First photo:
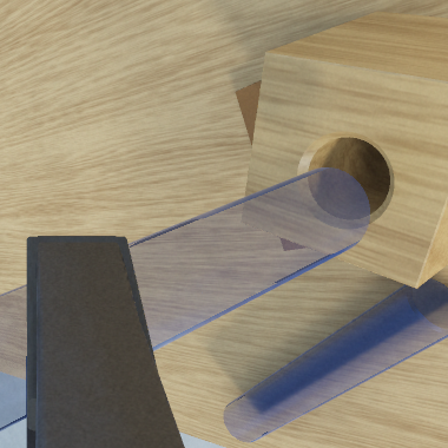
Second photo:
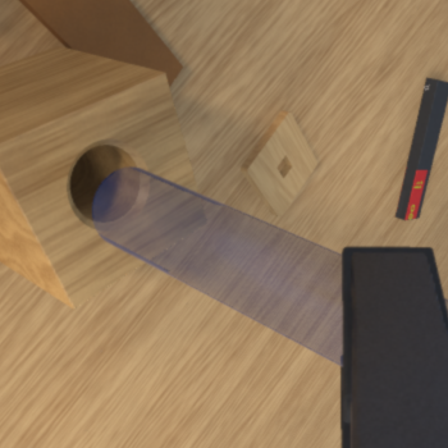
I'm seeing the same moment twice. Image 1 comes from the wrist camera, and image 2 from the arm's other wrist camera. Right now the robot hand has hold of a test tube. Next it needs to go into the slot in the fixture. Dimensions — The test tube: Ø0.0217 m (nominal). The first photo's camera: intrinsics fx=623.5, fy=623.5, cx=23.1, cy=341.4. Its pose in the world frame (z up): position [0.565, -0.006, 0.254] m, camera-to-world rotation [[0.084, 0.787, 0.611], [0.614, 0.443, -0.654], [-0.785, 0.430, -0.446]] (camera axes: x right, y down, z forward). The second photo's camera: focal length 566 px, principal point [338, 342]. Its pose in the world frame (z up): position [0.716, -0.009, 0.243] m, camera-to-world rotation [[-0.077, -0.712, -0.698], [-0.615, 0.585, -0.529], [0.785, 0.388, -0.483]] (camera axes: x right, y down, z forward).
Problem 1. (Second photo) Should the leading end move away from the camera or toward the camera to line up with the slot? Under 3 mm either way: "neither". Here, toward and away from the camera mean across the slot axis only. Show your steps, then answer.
The second photo: leading end at [125, 206], slot at [110, 186]
The first photo: leading end at [328, 210], slot at [342, 181]
Let g be the gap along the axis, d the offset away from the second photo's camera, and s the offset downward in the second photo
s ≈ 3.3 mm
In the second photo it looks 5.1 mm out along the axis: 0.58 g + 0.81 d - 0.01 s = 5.1
In the first photo it looks 4.5 mm across the axis (down is positive): -1.0 d + 0.05 s = 4.5
Solving: g = 14.9 mm, d = -4.3 mm
Final answer: away
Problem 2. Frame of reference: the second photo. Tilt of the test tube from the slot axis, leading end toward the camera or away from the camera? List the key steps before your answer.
Leading end at [125, 206]
50 mm back along its center line: [267, 274]
If it were straight, that would be at [260, 267]
The difference has a component of 9.7 px away from the camera
At about 2.79 px/mm, that's 9.7 / 2.79 = 3.5 mm
Its tail end leans asin(3.5 / 50) = 4° that way, so its leading end points toward the camera
Final answer: toward
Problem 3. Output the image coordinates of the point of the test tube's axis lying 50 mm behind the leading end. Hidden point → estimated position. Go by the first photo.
[190, 274]
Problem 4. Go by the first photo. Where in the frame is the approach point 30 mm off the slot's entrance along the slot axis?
[273, 221]
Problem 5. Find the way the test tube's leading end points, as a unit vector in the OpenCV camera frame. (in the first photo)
[0.81, -0.36, 0.46]
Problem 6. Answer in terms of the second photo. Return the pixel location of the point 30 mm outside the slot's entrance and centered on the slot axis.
[178, 215]
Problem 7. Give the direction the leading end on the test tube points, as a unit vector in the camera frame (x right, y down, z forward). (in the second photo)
[-0.81, -0.41, 0.42]
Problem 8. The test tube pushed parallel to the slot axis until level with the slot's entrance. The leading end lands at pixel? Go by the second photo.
[93, 191]
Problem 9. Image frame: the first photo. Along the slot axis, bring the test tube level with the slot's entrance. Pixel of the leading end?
[361, 191]
